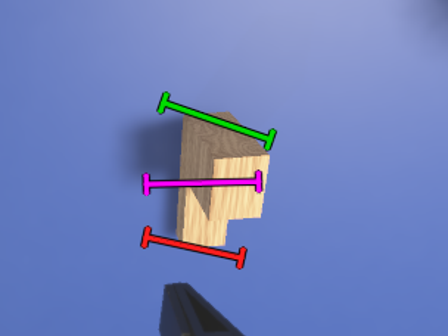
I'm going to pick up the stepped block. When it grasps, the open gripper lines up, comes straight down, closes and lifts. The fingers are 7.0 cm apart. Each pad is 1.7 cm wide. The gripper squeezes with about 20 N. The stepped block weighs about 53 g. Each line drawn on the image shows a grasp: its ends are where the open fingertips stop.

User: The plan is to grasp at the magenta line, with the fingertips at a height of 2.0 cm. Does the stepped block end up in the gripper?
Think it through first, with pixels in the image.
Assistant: Open fingertips: (146, 184) and (258, 181)
Way in: clear.
The fingers overlap it by 3.9 cm from their tips.
Width at the pads: 2.8 cm
Once gripped, the pads press on it head-on.
Weight: about 53 g
Center of mass: (214, 176), 0.5 cm horizontally from the middle of where it's gripped
The pads can hold that.
Answer: Yes
